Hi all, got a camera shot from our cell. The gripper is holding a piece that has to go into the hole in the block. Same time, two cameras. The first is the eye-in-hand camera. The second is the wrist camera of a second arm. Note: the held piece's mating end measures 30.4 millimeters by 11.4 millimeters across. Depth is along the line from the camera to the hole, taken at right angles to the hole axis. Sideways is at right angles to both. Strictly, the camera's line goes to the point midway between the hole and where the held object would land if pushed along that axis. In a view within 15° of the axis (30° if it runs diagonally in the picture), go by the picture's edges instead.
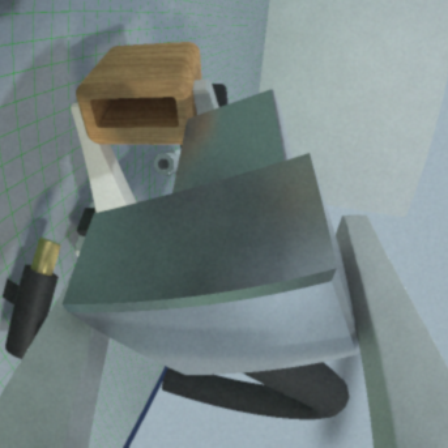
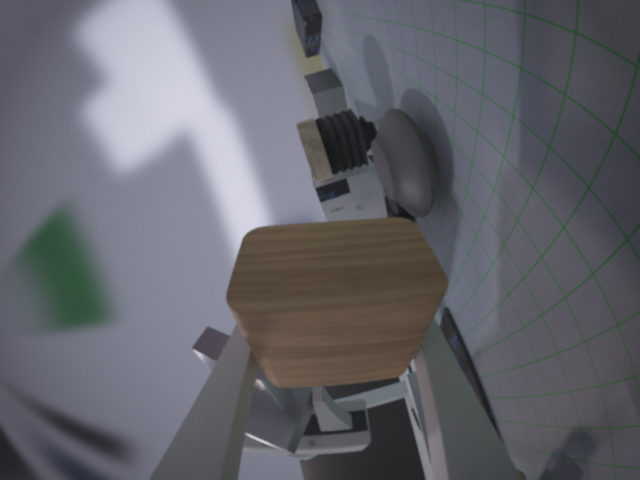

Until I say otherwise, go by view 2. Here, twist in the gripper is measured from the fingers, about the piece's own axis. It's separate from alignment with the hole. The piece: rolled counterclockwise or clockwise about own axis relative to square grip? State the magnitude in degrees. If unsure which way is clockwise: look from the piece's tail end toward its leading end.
counterclockwise, 22°
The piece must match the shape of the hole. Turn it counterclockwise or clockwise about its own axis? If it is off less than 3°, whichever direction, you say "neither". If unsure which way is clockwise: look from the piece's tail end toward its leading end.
clockwise
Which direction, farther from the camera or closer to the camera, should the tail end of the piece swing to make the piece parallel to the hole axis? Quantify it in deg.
farther, 1°
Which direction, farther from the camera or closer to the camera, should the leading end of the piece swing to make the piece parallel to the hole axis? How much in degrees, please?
closer, 1°
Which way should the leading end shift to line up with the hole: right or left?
right
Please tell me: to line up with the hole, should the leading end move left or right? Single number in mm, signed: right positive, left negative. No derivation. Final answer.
+33.0
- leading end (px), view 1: (234, 117)
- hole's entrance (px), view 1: (133, 113)
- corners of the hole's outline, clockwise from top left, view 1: (89, 99), (175, 96), (179, 127), (96, 128)
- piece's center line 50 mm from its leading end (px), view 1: (234, 248)
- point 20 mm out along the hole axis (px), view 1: (117, 148)
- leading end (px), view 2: (231, 351)
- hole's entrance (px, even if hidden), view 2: (333, 344)
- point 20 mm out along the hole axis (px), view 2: (333, 367)
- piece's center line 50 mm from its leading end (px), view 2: (264, 397)
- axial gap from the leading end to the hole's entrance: 3.2 mm
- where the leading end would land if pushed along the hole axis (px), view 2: (228, 347)
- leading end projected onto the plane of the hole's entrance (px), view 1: (234, 112)
